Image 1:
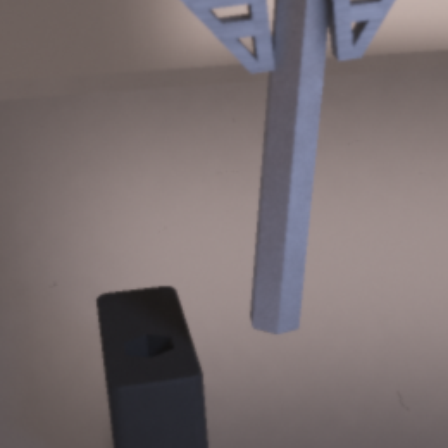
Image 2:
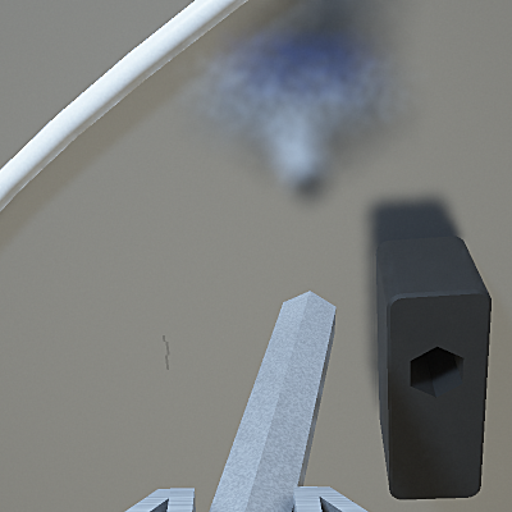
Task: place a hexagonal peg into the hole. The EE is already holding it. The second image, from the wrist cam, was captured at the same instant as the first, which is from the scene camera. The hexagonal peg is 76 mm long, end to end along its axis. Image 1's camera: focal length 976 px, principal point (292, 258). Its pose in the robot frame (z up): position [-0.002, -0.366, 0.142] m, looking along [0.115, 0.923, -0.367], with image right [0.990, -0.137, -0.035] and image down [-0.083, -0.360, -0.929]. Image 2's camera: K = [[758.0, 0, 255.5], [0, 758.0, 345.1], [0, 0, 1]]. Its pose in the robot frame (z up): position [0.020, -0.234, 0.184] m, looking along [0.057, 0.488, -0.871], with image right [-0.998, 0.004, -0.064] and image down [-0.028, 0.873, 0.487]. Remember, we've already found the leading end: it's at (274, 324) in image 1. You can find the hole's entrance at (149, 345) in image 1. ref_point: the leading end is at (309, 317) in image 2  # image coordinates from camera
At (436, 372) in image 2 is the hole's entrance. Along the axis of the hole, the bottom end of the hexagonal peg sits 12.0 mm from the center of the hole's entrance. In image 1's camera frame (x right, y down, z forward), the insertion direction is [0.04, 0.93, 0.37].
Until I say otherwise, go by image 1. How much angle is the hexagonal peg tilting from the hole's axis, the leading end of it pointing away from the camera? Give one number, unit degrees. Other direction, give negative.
0

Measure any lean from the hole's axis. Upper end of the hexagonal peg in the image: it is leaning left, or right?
right

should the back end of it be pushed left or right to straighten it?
left

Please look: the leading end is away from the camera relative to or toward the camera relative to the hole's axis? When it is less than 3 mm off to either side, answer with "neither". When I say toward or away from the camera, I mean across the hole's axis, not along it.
Toward

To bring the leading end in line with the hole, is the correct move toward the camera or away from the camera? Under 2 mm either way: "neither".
Away

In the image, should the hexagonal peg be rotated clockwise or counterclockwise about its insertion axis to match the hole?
counterclockwise

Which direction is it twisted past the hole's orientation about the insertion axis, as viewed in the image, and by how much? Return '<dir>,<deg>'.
clockwise,6
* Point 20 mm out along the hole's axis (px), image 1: (141, 272)
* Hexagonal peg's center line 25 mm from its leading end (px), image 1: (282, 222)
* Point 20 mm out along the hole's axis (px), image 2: (450, 422)
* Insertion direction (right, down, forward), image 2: [0.06, -0.49, 0.87]
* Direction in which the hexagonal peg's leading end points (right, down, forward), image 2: [0.19, -0.48, 0.86]
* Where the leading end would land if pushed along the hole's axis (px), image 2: (309, 292)
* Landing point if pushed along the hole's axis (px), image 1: (276, 370)
